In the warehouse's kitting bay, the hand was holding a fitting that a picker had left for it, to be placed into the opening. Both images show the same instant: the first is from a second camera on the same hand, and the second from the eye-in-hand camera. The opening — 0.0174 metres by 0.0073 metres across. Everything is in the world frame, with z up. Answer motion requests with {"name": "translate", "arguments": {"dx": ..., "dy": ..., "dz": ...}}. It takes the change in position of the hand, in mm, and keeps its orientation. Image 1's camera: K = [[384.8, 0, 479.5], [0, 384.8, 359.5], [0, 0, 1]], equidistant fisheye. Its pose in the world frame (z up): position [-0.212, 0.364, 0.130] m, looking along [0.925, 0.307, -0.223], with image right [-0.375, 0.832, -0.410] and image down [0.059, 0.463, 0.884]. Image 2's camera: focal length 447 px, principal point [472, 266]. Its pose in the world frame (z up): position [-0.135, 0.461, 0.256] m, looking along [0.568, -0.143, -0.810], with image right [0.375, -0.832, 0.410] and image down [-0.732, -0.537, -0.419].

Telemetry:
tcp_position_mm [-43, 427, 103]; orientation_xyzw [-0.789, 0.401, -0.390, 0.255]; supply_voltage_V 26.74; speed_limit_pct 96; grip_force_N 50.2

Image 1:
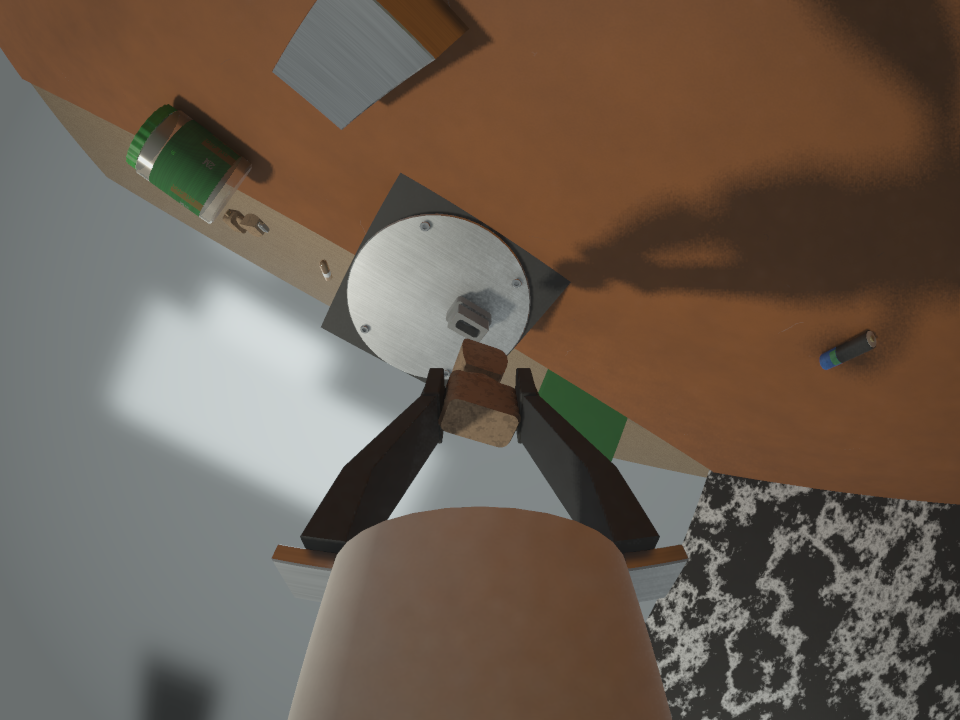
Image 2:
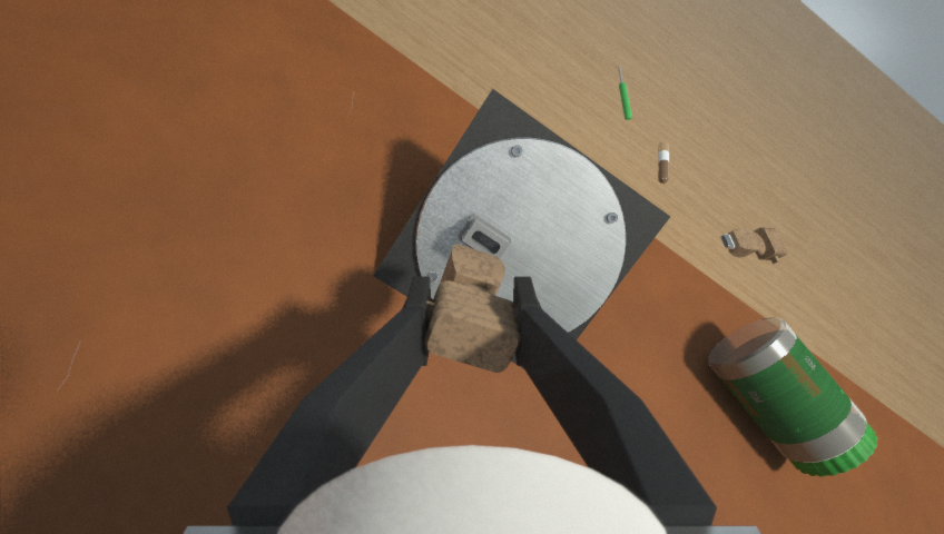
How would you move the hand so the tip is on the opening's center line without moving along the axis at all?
{"name": "translate", "arguments": {"dx": 4, "dy": -6, "dz": 4}}
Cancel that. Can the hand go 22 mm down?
{"name": "translate", "arguments": {"dx": 0, "dy": 0, "dz": -22}}
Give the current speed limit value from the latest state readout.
96%
